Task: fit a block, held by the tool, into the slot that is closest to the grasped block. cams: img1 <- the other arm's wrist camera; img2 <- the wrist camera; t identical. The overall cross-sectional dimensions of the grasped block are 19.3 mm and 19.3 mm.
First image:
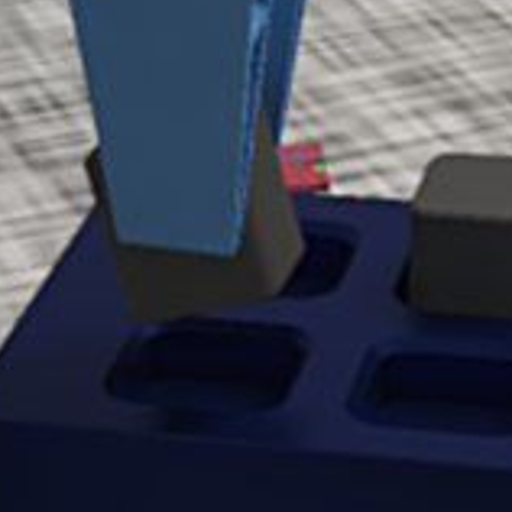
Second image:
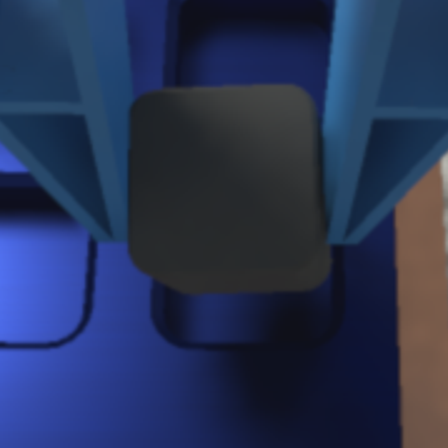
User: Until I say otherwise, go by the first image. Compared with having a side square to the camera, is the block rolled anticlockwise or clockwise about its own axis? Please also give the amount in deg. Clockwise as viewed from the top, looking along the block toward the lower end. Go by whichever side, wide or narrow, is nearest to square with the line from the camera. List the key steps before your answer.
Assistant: Across its lower end, its midline runs from (150, 299) to (289, 272)
Square to the camera, that would run from (147, 307) to (291, 264)
So it's rolled about 19° clockwise
Final answer: clockwise, 19°
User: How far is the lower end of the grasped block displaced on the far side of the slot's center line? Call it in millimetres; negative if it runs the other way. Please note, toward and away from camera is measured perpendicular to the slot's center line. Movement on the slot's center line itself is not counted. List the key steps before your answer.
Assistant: The first image: lower end at (219, 285), slot at (209, 362)
The second image: lower end at (246, 210), slot at (248, 259)
Let g be the gap along the axis, d the offset away from the first image's camera, and s the offset to the right in the first image
s ≈ 1.6 mm
In the first image it looks 9.3 mm out along the axis: 0.88 g + 0.48 d = 9.3
In the second image it looks 0.1 mm across the axis (right is positive): -0.98 d - 0.2 s = 0.1
Solving: g = 10.8 mm, d = -0.4 mm
Final answer: -0.4
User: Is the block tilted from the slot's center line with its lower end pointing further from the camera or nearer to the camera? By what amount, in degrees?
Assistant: nearer, 9°
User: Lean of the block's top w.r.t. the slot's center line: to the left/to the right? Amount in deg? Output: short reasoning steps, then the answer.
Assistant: Lower end at (219, 285)
10 mm back along its center line: (196, 210)
If it were straight, that would be at (216, 211)
The difference has a component of 19.8 px to the left
At about 8.26 px/mm, that's 19.8 / 8.26 = 2.4 mm
Its top leans asin(2.4 / 10) = 14° that way, so its lower end points to the right
Final answer: left, 14°
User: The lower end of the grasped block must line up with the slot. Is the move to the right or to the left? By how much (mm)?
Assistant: left, 1.6 mm
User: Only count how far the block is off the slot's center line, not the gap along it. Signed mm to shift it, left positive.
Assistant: 1.6 mm
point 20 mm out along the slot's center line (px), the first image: (203, 217)
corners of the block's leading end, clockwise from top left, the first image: (169, 272), (305, 246), (272, 299), (130, 326)
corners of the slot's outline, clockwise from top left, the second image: (168, 183), (331, 185), (333, 339), (160, 338)
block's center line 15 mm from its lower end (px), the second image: (230, 189)
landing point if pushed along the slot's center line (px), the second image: (248, 246)
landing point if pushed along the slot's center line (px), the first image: (222, 363)
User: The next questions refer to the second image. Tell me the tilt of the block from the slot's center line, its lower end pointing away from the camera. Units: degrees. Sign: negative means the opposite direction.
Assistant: 16
